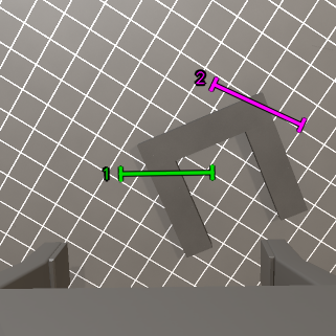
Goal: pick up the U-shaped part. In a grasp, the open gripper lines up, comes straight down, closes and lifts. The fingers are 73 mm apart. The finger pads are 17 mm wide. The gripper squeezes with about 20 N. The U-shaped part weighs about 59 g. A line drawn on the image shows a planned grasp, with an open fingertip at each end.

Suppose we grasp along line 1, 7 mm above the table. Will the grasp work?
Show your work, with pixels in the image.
Open fingertips: (120, 173) and (212, 172)
Way in: clear.
The fingers overlap it by 5 mm from their tips.
Width at the pads: 30 mm
Once gripped, the pads press on it head-on.
Weight: about 59 g
Center of mass: (218, 166), 44 mm horizontally from the middle of where it's gripped
The pads can hold that.
Answer: Yes.
